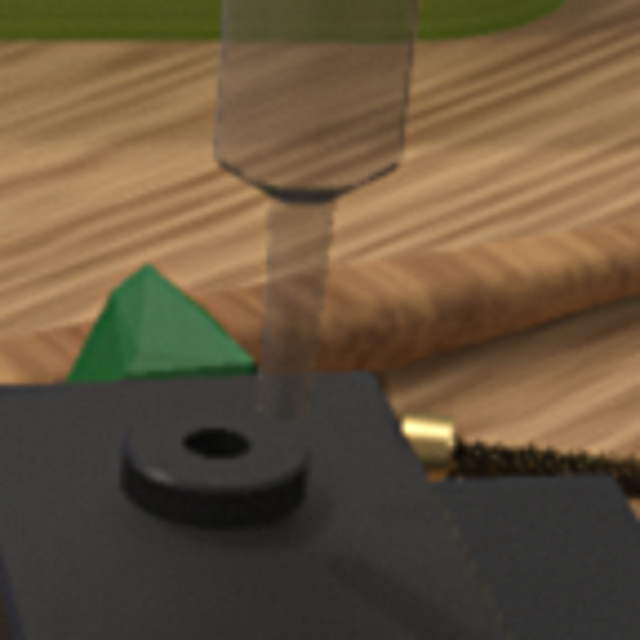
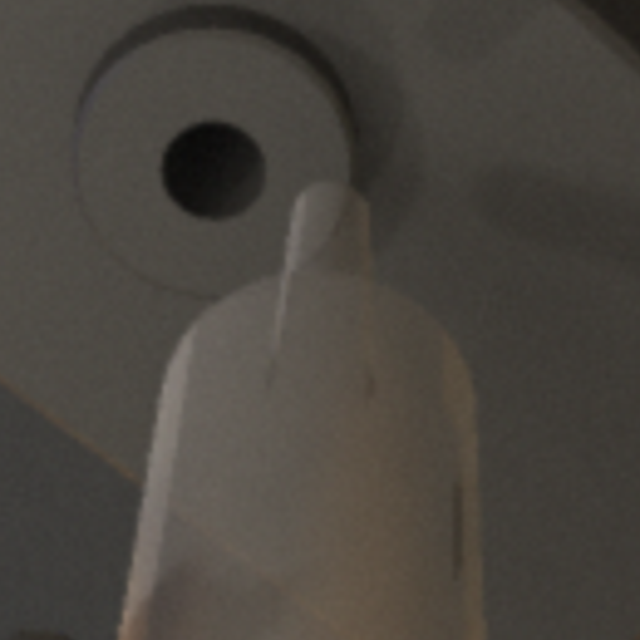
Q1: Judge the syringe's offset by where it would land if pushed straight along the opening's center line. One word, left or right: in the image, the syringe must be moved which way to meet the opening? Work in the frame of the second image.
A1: left
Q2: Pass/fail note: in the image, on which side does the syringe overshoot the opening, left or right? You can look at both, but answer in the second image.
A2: Right
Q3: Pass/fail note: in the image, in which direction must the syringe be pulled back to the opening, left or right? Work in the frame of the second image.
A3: Left
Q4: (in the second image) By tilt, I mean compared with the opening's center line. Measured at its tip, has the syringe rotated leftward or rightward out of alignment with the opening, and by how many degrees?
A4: Rightward, 2°
